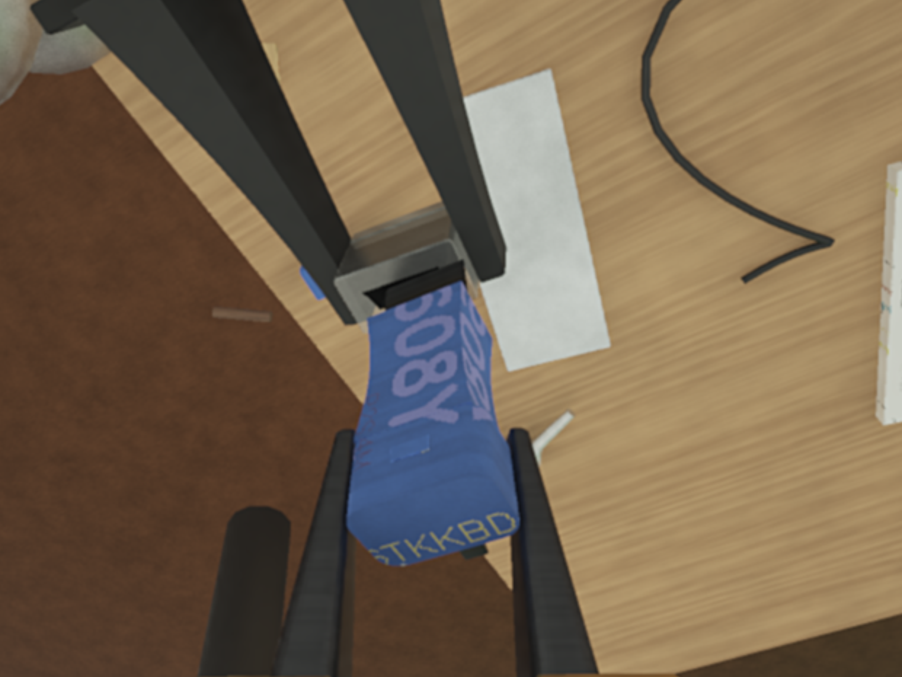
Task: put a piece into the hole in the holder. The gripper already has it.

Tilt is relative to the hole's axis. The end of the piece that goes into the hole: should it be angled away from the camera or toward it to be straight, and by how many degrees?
Away from the camera, 2.2°
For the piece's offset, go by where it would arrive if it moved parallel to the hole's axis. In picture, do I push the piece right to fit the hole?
No
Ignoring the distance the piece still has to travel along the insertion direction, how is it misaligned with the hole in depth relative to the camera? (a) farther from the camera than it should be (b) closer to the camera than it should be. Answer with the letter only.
b
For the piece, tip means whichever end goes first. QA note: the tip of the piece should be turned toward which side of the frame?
Right
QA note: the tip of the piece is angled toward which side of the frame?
Left
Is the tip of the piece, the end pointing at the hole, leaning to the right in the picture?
No
